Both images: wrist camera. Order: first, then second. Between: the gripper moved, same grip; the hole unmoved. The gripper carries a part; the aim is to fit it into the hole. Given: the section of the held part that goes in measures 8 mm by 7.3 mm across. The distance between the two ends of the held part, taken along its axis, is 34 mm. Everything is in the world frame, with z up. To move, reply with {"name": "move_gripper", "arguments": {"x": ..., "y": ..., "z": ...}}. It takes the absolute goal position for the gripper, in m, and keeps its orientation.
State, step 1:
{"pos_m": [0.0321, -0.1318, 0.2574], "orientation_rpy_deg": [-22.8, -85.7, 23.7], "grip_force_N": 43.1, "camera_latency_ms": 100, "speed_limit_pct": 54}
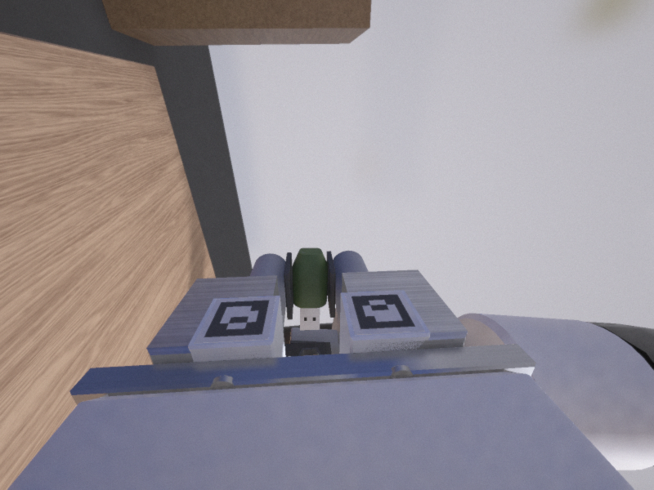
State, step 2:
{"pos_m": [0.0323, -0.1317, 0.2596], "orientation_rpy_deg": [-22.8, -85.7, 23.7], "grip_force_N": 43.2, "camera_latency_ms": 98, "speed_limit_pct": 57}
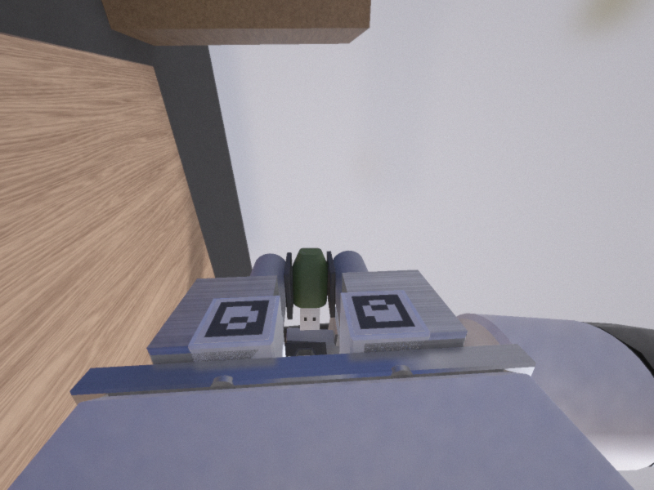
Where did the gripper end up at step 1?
[0.0321, -0.1318, 0.2574]

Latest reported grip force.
43.2 N
